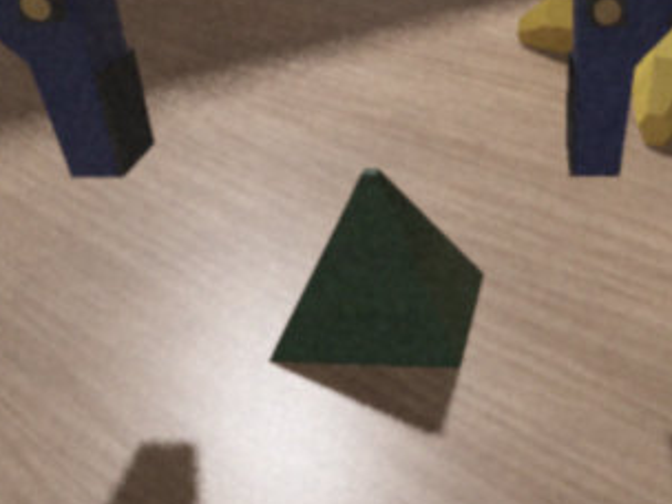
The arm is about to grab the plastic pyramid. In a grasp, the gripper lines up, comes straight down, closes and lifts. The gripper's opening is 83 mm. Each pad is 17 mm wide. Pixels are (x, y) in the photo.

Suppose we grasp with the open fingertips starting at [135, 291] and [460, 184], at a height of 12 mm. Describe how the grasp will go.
It slips out of the fingers as they lift.
